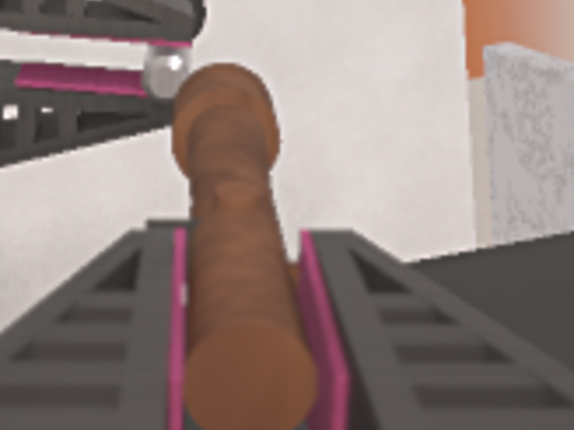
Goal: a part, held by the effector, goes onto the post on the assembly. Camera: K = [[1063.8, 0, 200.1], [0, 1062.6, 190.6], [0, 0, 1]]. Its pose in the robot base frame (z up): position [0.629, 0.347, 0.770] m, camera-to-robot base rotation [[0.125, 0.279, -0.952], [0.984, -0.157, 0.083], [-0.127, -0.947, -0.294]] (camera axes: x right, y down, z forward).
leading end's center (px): (223, 110)
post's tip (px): (166, 82)
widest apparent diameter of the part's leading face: 100 px
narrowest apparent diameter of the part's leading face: 95 px
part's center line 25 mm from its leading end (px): (229, 173)
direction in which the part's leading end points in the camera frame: [-0.01, -0.35, 0.94]
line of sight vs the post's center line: 15°
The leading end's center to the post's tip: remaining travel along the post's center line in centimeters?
Hard to tell when looking along the axis: probably 0 to 1 cm. A side view would settle it.
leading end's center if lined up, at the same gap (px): (165, 87)
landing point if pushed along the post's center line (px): (222, 104)
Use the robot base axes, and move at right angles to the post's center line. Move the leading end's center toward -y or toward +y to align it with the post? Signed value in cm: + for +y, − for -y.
-0.7
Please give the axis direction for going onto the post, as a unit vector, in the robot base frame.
[-0.99, 0.13, 0.06]
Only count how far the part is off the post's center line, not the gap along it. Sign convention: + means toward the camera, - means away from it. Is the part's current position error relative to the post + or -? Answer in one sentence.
The error is -.
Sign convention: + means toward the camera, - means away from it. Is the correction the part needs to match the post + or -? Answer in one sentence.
The correction is +.
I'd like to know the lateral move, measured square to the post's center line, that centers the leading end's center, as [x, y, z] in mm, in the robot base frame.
[-0.7, -7.1, 4.0]
